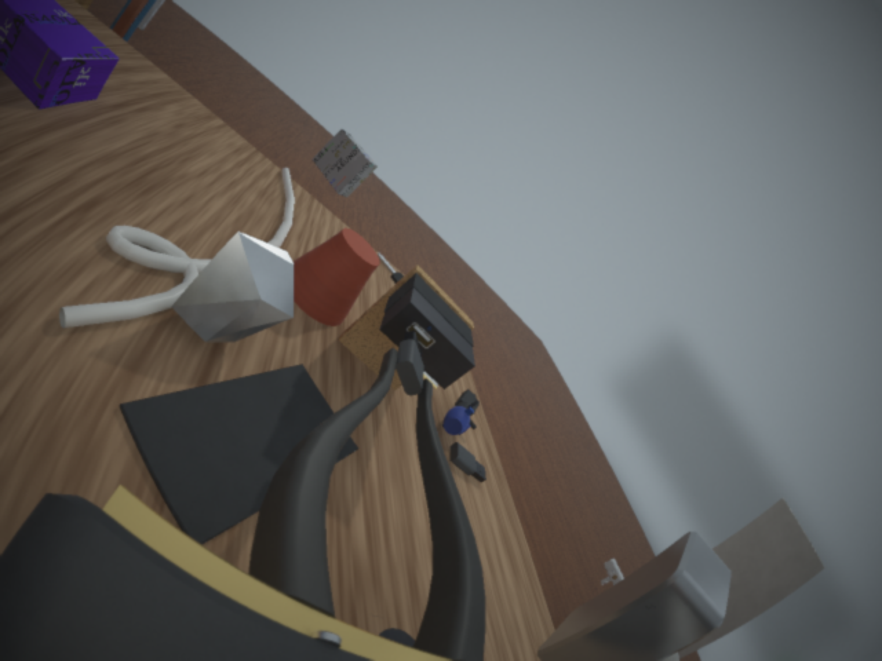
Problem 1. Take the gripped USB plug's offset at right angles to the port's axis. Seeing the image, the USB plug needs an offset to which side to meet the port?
The right

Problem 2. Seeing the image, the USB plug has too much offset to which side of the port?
The left

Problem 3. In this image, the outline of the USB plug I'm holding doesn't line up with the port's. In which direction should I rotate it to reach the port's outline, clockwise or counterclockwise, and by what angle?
Counterclockwise, 27°.

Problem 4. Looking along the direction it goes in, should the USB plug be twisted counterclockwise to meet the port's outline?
Yes.

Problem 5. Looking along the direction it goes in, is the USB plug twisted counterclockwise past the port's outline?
No.

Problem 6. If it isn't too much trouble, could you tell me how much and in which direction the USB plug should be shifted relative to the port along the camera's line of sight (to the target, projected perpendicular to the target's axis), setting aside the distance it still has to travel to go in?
3 mm toward the camera

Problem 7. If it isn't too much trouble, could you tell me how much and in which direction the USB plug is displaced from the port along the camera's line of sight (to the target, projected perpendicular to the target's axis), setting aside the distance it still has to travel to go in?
3 mm away from the camera

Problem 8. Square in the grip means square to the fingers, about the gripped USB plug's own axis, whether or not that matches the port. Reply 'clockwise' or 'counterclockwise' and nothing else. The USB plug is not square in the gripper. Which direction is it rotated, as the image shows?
clockwise

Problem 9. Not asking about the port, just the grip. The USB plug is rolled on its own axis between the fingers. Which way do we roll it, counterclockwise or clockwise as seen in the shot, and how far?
Counterclockwise, 27°

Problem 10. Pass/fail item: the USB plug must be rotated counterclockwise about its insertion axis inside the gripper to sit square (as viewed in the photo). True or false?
True
